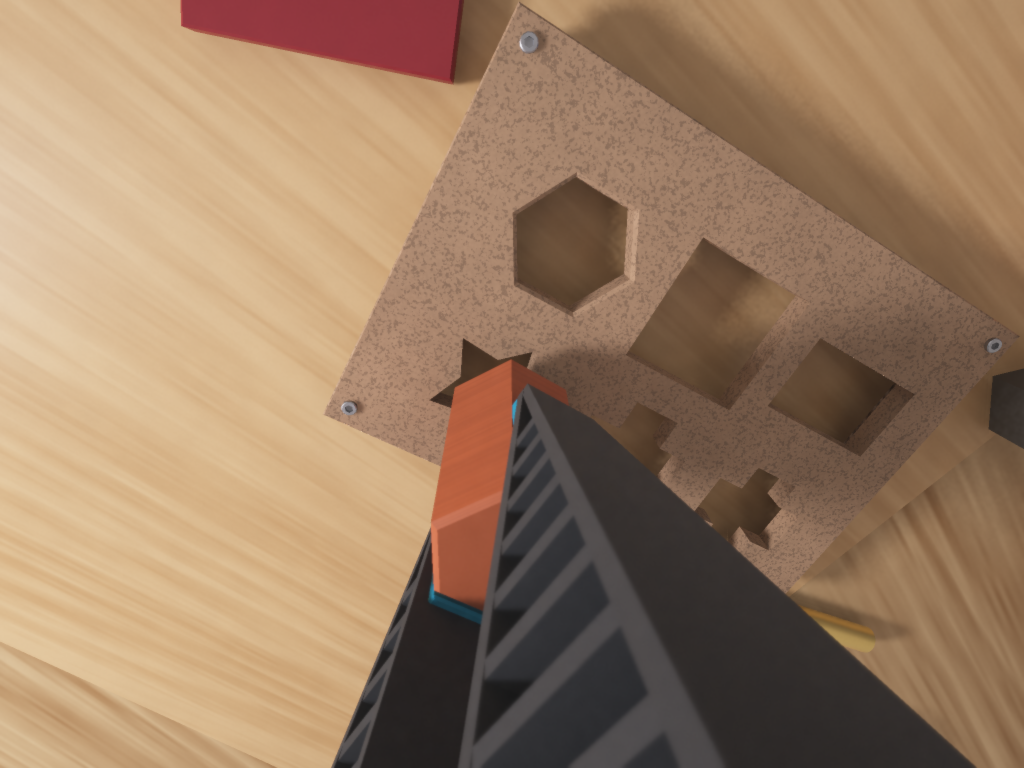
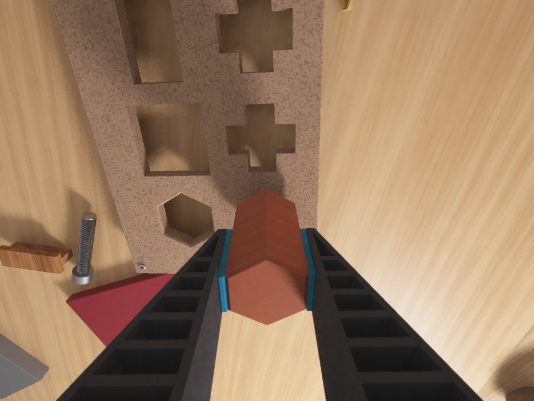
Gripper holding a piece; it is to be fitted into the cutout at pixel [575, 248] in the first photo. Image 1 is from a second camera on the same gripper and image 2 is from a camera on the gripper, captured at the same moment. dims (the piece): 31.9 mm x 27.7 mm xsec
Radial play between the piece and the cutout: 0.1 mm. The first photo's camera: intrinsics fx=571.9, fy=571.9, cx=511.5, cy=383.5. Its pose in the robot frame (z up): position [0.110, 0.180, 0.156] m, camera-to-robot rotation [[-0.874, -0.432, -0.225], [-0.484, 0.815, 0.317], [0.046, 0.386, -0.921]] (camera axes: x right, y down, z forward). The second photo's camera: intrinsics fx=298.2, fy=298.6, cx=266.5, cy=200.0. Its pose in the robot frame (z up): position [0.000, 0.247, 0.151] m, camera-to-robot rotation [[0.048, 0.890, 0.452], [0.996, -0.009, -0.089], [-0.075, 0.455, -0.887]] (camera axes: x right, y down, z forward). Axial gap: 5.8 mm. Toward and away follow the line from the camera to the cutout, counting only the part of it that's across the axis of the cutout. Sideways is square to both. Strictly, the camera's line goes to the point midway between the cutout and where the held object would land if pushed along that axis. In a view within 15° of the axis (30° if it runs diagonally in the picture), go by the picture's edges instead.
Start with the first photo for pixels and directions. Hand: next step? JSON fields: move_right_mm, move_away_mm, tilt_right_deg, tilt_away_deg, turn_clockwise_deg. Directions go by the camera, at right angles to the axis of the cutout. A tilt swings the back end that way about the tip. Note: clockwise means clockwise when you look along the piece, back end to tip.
{"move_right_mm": 27.6, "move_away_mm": -34.3, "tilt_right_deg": 3, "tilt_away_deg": -3, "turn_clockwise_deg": -2}
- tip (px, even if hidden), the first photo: [509, 414]
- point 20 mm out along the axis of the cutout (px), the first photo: [589, 264]
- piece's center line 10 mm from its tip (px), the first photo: [509, 434]
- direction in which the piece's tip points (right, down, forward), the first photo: [-0.01, -0.45, 0.89]
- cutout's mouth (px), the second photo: [186, 221]
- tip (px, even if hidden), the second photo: [266, 216]
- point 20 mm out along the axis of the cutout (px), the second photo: [172, 242]
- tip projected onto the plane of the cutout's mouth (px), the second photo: [267, 211]
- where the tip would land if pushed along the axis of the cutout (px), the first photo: [508, 404]
